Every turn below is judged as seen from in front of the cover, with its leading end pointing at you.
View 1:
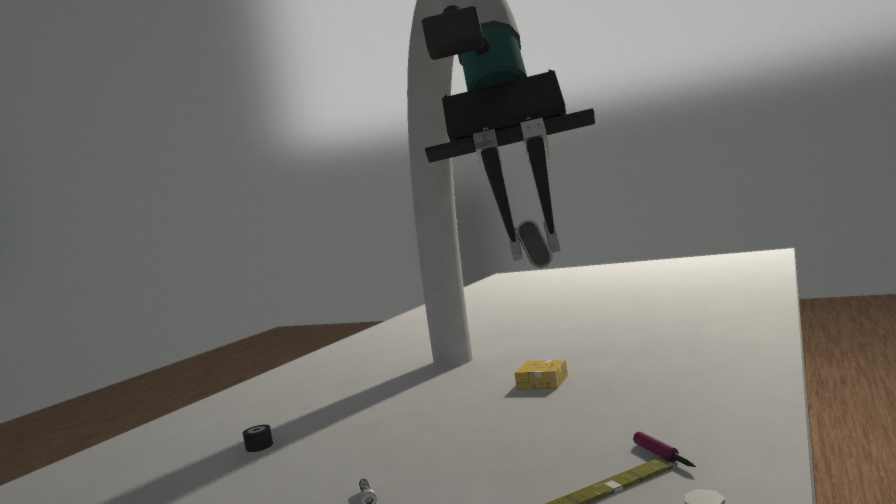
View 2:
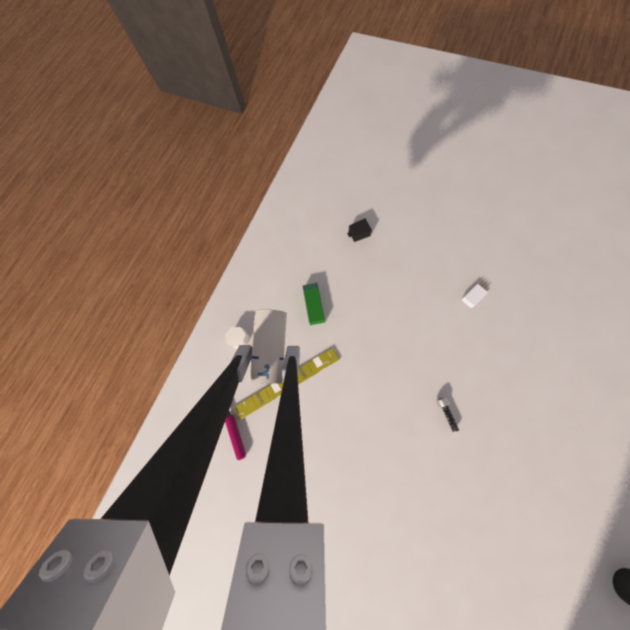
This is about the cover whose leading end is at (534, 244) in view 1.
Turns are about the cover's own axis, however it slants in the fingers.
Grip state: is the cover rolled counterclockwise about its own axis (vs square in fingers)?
Yes
